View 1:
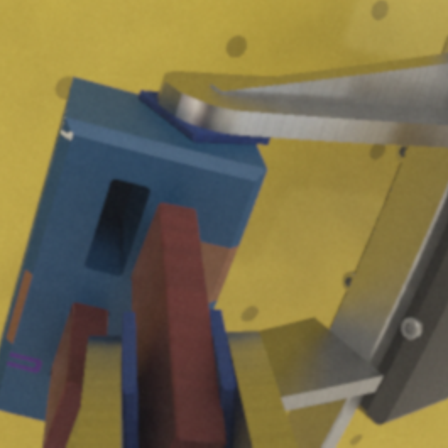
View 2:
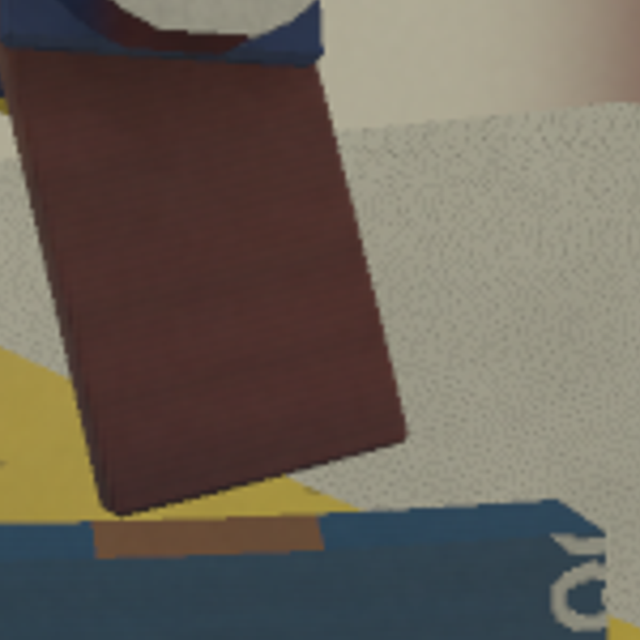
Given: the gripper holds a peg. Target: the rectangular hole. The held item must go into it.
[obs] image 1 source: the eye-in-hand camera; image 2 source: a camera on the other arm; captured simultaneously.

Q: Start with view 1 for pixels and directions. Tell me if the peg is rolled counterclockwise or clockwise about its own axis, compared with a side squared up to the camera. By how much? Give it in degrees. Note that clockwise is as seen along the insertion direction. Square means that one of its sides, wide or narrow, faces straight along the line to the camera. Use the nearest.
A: 20° clockwise

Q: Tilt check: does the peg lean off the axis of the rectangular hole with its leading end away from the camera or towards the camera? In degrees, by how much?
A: 13° towards

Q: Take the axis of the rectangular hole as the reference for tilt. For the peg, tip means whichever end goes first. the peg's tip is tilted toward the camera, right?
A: yes

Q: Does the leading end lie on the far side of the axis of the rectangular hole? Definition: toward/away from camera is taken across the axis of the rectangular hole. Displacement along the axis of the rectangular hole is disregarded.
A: Yes

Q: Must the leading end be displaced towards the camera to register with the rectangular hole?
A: Yes

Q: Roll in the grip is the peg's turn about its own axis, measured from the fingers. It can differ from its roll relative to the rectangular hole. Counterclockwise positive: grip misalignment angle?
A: -16°
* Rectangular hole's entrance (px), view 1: (116, 229)
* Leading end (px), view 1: (162, 243)
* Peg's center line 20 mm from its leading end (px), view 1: (171, 353)
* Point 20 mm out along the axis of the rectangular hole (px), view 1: (116, 306)
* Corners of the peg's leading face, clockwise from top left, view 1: (159, 200), (197, 207), (166, 282), (130, 276)
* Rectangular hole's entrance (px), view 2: (225, 518)
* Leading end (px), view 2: (255, 479)
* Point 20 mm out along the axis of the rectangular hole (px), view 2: (213, 126)
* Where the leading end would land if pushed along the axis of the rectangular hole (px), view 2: (256, 516)
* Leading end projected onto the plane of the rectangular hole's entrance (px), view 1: (162, 237)
